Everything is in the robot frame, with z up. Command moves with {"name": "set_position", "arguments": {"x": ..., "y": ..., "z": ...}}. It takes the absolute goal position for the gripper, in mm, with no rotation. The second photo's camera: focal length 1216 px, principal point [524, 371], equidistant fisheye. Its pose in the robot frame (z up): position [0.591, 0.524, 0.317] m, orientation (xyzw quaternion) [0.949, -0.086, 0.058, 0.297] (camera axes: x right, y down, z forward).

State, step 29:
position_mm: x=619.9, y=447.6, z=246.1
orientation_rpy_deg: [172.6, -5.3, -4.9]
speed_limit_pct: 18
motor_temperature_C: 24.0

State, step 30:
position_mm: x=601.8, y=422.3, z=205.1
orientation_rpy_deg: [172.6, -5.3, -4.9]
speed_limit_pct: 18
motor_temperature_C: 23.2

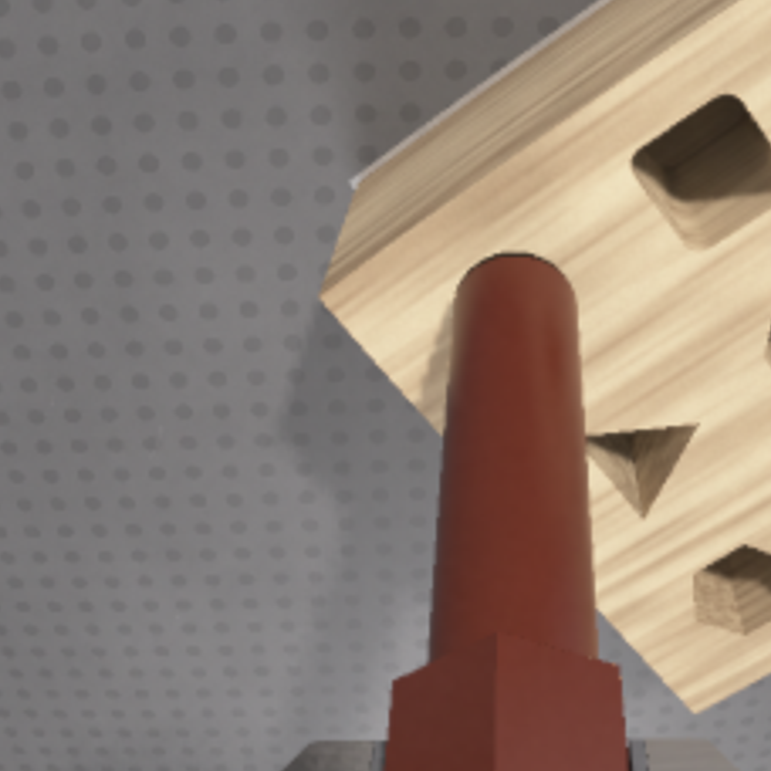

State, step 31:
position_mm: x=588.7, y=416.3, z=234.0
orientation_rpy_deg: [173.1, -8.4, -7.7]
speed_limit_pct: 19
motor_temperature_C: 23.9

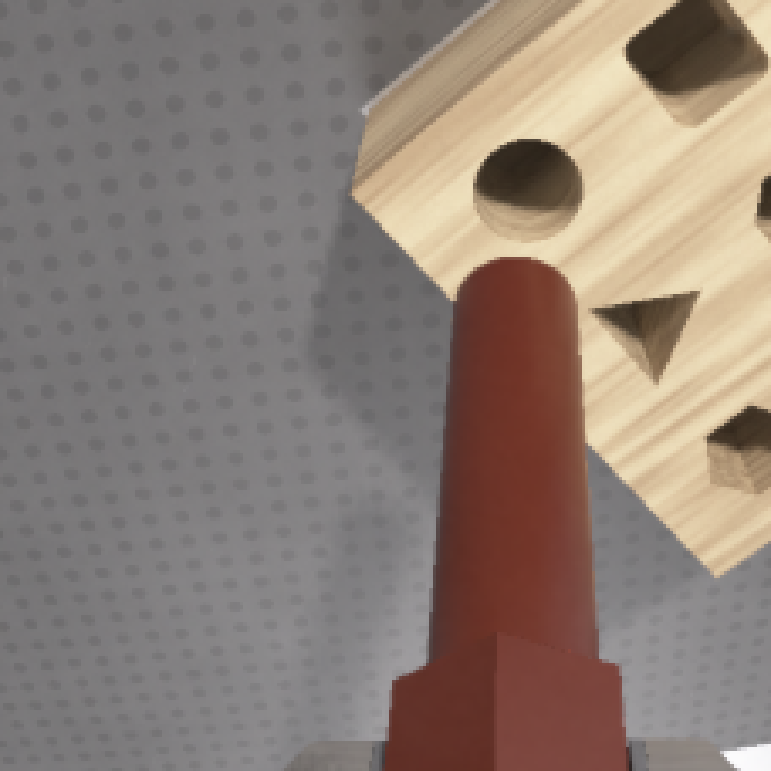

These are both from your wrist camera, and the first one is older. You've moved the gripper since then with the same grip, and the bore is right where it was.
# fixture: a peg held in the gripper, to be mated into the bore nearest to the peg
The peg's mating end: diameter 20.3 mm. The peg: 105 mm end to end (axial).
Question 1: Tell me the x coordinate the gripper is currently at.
588.7 mm

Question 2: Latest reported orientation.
[173.1, -8.4, -7.7]
